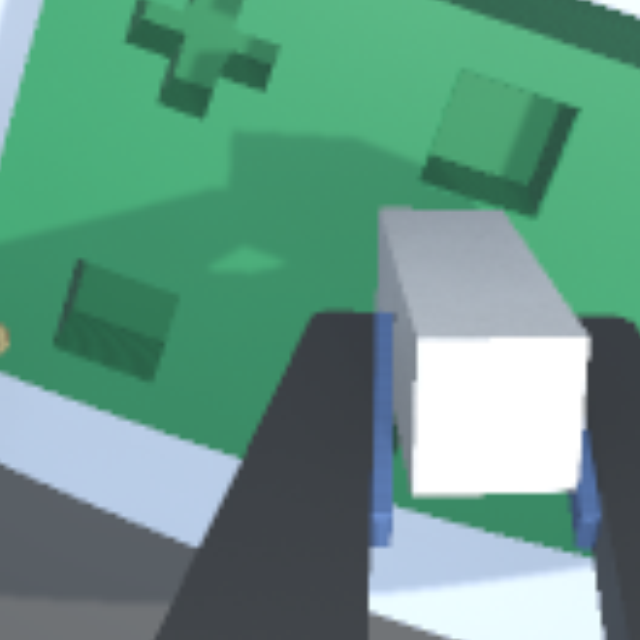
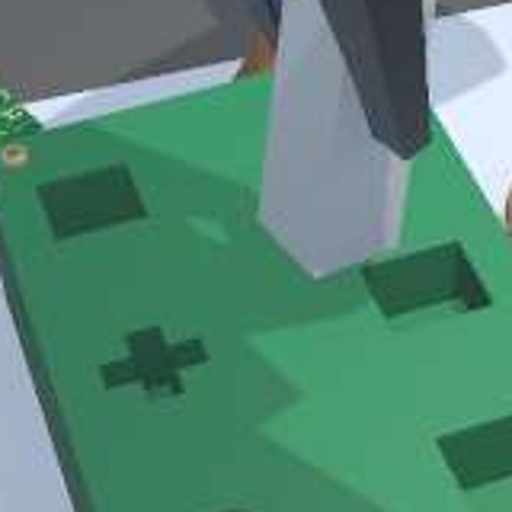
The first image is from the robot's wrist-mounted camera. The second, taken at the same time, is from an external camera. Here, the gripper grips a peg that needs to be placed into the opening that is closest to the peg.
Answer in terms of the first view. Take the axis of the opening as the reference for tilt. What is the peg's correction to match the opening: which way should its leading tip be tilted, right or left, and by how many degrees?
Right, 7 degrees
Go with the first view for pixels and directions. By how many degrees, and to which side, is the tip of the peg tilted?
7° to the left
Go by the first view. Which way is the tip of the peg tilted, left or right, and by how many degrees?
Left, 7 degrees
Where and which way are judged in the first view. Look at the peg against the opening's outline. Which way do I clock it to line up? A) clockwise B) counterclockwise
A
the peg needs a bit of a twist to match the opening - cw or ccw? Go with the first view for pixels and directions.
cw
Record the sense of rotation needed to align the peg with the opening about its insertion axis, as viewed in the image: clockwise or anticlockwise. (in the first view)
clockwise
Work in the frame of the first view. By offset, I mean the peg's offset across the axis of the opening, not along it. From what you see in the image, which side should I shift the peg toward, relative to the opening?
The right
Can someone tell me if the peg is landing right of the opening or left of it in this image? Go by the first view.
It's landing left of it.
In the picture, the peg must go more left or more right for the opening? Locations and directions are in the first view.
More right
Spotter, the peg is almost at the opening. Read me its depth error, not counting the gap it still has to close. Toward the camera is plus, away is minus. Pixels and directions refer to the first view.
-11 mm
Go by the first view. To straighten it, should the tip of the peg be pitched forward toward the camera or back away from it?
The tip should be pitched forward toward the camera.
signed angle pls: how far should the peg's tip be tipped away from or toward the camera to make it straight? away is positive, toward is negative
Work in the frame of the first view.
-9°
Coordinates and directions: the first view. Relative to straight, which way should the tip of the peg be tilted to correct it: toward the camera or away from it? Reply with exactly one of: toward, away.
toward
